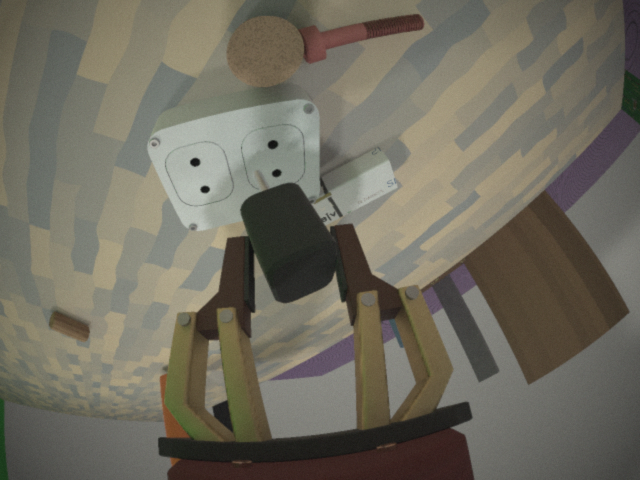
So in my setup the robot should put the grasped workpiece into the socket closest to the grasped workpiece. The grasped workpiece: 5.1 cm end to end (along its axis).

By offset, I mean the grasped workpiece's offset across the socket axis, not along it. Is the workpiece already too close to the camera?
Yes

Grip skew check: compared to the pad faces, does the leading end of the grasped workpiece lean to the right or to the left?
left

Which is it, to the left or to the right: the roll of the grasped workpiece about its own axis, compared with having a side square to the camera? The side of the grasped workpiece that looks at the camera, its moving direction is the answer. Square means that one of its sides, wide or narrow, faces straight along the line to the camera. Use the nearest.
right

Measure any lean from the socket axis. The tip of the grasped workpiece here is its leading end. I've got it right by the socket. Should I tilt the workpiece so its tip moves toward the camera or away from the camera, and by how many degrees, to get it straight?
Tip away from the camera, 4°

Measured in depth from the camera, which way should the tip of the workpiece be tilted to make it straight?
Away from the camera

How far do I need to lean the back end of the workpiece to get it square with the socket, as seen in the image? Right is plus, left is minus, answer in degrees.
-10°

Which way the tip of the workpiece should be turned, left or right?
It should be turned to the right.
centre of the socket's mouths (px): (274, 159)
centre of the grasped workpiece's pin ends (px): (259, 188)
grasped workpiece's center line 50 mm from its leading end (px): (305, 276)
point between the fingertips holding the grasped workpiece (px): (290, 239)
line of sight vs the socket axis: 35 deg
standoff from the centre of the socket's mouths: 23.6 mm
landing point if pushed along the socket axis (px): (254, 160)
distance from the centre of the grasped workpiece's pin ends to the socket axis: 11.0 mm
